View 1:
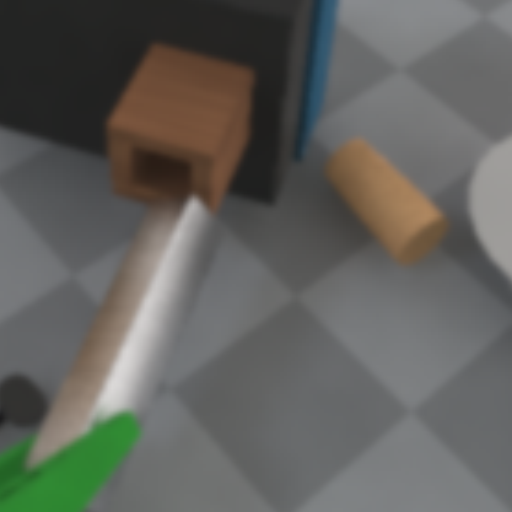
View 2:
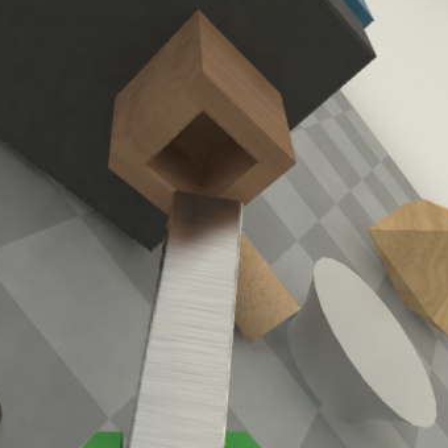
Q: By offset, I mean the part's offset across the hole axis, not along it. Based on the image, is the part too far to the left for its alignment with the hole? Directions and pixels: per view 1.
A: No

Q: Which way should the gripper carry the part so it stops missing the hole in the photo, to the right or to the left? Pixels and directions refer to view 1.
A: It should carry it to the left.

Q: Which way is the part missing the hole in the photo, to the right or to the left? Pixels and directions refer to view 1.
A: It's missing it to the right.

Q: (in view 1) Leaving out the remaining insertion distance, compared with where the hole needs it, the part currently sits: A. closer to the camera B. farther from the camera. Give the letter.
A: B

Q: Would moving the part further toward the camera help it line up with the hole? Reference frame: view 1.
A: Yes

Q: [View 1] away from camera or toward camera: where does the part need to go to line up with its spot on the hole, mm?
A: toward camera, 6.0 mm

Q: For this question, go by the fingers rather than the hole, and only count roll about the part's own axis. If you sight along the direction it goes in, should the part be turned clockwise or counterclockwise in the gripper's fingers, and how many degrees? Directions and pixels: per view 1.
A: Counterclockwise, 7 degrees

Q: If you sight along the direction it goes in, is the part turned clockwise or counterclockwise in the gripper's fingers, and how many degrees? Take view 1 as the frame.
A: Clockwise, 7 degrees

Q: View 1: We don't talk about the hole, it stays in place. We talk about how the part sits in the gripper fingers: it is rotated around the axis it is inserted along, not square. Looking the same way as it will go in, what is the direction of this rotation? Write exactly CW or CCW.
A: CW

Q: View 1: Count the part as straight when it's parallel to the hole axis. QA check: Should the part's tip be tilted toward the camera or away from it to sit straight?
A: The tip should be tilted 8° away from the camera.
